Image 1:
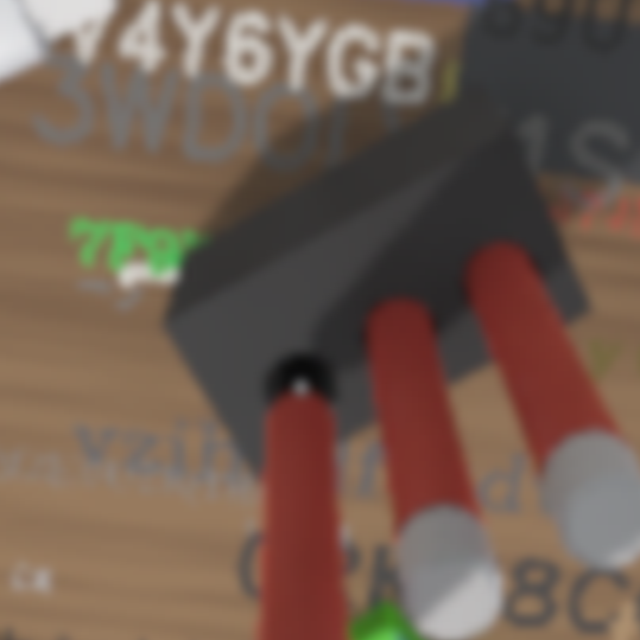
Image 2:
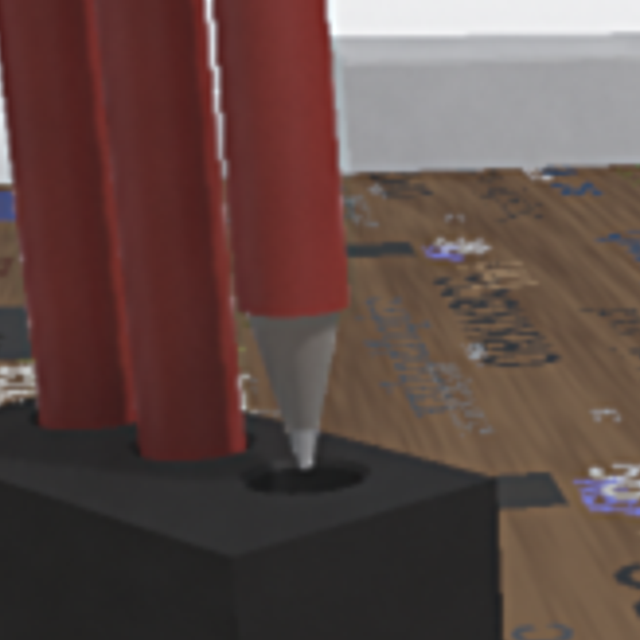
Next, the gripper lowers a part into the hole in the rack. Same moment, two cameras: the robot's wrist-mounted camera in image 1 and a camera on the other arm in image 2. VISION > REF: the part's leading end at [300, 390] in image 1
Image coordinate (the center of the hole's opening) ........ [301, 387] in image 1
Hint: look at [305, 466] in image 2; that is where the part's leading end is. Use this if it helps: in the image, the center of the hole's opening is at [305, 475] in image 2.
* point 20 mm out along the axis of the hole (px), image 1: [302, 429]
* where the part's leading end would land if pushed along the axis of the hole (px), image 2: [305, 476]
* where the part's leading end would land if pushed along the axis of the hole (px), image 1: [300, 387]
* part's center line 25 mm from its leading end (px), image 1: [300, 443]
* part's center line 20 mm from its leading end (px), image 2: [290, 277]
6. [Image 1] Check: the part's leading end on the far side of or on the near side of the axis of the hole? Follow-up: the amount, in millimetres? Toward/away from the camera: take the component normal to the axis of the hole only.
0.0 mm
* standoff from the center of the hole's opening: 1.1 mm
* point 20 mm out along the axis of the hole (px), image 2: [290, 287]
